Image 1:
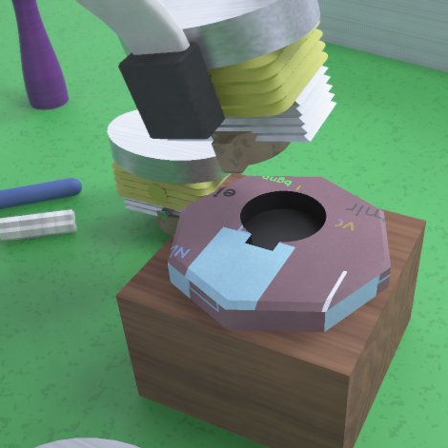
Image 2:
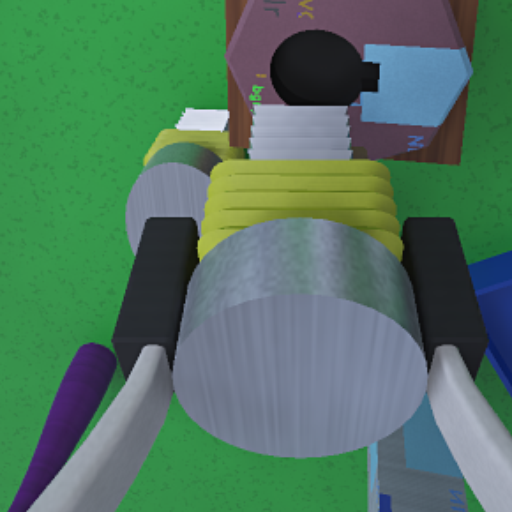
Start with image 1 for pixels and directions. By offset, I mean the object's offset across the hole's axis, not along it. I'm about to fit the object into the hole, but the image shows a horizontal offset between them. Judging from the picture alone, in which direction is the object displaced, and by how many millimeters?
Left, 7.3 mm.
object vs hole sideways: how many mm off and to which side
7.3 mm, left
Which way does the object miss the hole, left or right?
left
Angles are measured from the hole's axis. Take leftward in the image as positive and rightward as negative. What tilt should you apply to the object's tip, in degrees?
15°
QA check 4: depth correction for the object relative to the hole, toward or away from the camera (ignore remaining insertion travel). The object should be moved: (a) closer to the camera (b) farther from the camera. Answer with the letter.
a
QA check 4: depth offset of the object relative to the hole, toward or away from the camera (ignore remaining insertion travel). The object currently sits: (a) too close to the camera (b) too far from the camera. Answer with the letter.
b
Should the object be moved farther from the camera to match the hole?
No
